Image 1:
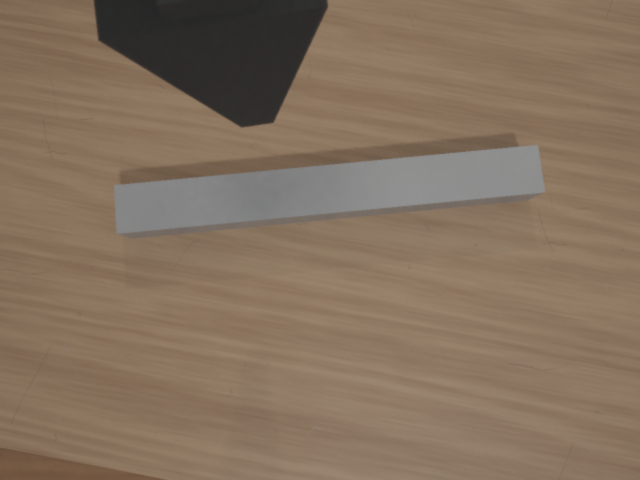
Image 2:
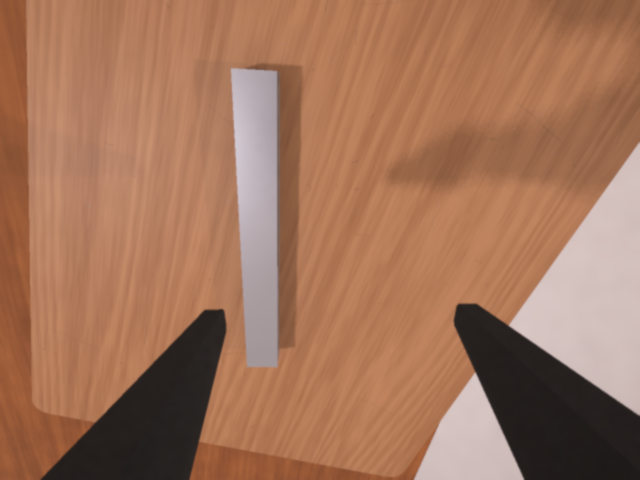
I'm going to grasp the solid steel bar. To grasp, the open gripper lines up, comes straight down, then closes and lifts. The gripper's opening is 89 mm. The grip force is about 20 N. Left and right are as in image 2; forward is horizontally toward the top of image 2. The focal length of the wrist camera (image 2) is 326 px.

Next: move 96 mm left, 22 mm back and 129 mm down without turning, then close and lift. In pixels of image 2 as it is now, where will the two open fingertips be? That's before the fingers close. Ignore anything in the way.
[143, 237] and [259, 235]

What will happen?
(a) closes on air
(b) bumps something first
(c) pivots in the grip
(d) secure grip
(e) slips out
b

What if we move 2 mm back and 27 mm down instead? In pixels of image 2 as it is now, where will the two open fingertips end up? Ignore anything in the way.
[239, 285] and [431, 281]

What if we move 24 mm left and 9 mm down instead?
[170, 306] and [388, 301]

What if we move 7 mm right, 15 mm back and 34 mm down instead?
[258, 298] and [435, 295]

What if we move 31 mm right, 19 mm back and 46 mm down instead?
[307, 292] and [471, 288]
